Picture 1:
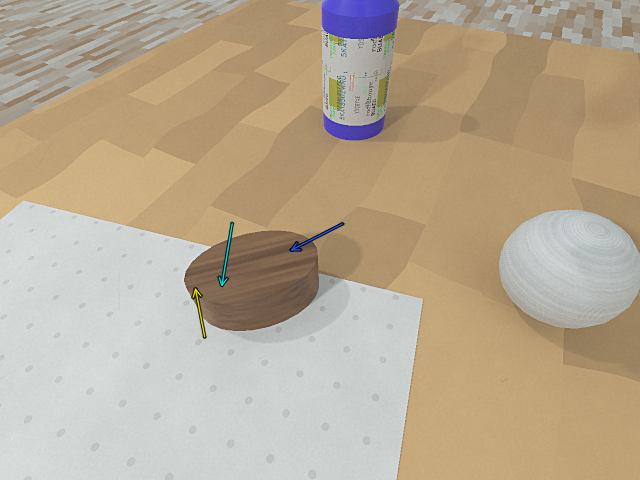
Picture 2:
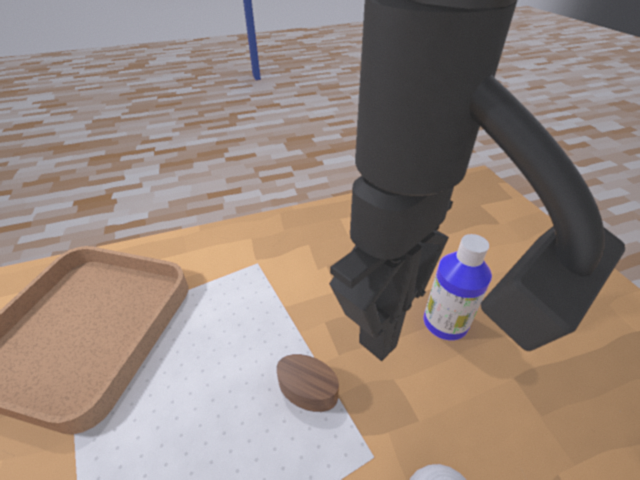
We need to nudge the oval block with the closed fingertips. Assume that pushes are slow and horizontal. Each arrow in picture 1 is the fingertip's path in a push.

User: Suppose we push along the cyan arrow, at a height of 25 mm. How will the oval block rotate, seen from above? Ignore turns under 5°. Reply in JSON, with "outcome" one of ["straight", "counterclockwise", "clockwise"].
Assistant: {"outcome": "counterclockwise"}
